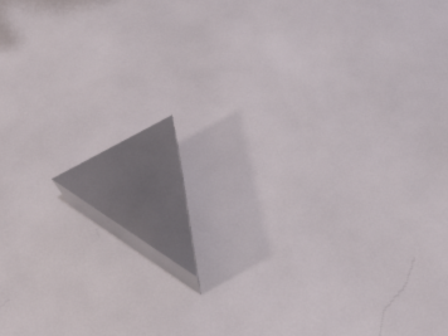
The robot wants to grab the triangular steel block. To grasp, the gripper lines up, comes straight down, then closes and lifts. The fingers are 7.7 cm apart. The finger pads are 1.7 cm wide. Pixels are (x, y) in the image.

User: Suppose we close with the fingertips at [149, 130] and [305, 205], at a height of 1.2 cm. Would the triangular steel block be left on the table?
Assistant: Yes
